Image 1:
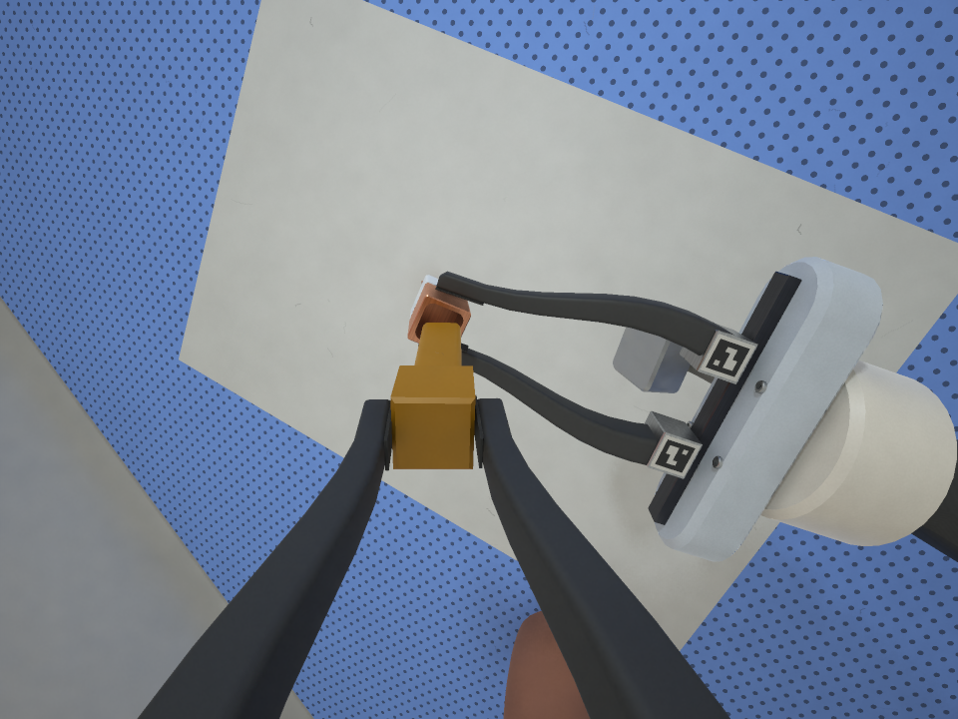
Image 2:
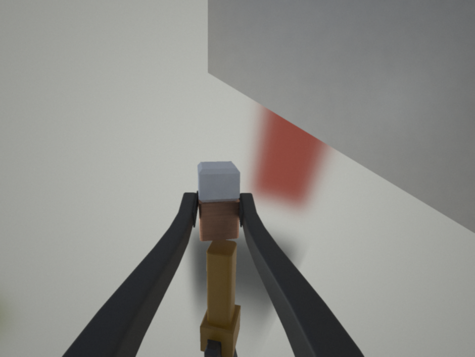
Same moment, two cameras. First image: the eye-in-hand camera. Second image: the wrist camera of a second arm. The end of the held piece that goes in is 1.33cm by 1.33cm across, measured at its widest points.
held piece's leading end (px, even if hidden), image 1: [441, 340]
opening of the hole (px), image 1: [439, 326]
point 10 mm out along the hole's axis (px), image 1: [439, 335]
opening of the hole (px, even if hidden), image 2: [217, 230]
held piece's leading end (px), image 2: [222, 246]
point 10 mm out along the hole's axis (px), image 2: [218, 248]
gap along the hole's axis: 8.1 mm
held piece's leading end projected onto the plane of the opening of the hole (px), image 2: [222, 232]
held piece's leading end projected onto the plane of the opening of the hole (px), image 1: [441, 332]
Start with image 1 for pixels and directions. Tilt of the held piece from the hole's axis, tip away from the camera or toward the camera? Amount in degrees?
away, 1°
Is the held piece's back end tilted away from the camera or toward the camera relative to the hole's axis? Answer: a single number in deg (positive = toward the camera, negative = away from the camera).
1
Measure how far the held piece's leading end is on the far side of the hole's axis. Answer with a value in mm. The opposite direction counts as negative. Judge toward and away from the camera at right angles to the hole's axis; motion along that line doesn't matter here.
2.4
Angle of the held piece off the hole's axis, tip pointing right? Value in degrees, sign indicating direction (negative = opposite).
3
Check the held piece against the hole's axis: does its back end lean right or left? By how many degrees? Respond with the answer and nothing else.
left, 3°
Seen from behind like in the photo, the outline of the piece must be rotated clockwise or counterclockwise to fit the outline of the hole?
clockwise
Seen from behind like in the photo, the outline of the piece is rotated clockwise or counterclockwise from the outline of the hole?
counterclockwise
